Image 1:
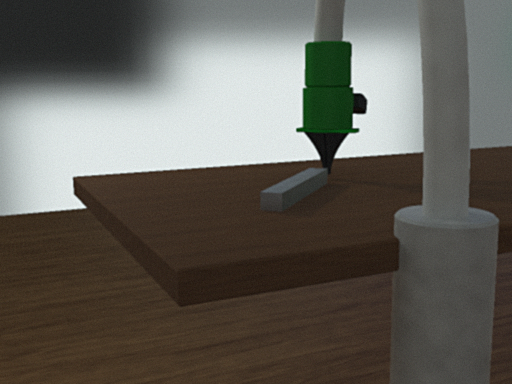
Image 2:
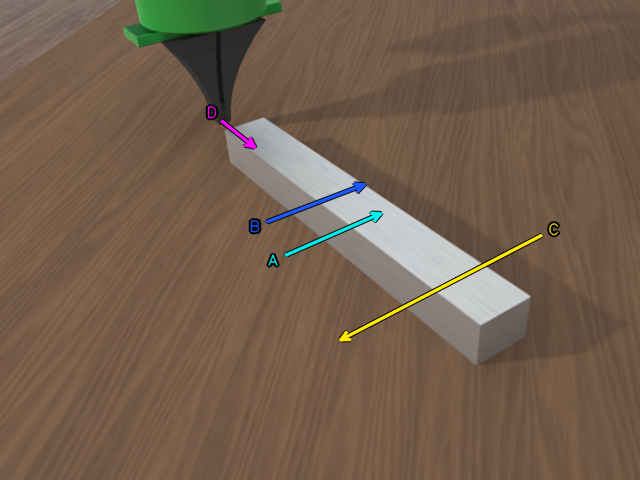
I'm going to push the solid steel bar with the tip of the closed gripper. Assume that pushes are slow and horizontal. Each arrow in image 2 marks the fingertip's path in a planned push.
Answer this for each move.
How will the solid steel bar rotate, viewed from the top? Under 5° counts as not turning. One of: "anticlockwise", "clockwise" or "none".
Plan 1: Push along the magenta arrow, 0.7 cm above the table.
none
